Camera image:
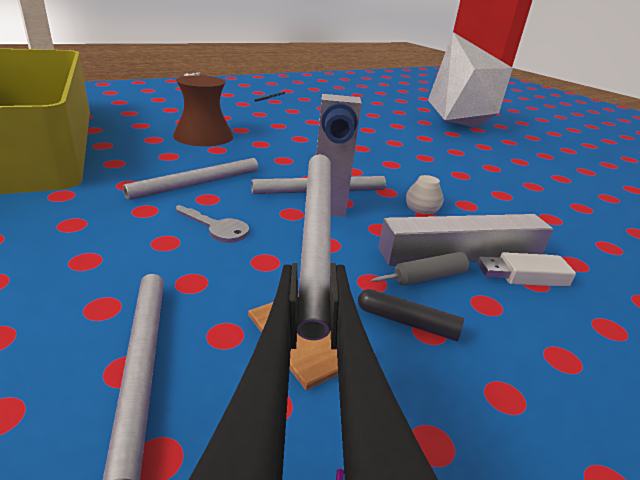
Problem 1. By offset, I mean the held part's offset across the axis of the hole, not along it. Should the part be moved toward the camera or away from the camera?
toward the camera

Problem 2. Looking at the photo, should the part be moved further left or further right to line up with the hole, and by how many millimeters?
Further right, 9 mm

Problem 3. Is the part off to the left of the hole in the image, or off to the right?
It's off to the left.

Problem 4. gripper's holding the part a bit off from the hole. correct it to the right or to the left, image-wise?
to the right

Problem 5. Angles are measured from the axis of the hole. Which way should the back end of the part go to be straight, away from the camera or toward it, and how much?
Toward the camera, 8 degrees.

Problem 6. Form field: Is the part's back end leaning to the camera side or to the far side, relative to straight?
The back end leans 8° to the far side.

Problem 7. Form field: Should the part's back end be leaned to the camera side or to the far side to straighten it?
The back end should be leaned 8° to the camera side.
